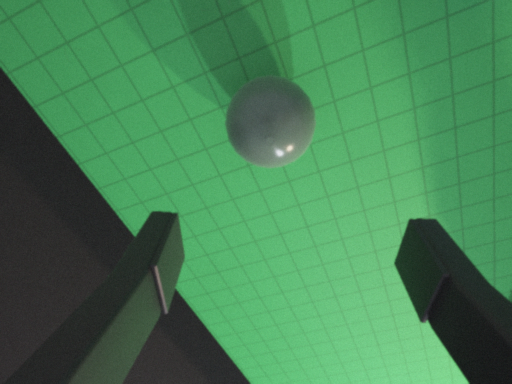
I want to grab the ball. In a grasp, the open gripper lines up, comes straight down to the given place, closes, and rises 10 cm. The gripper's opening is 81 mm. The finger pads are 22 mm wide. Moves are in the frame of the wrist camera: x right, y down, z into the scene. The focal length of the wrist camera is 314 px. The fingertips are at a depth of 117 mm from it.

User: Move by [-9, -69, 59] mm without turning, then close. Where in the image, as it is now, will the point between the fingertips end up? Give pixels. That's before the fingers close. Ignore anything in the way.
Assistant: [262, 99]

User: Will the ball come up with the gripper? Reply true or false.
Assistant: false

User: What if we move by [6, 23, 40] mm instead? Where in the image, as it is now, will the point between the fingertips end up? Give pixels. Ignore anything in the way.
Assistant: [293, 271]

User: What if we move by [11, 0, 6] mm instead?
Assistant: [315, 236]
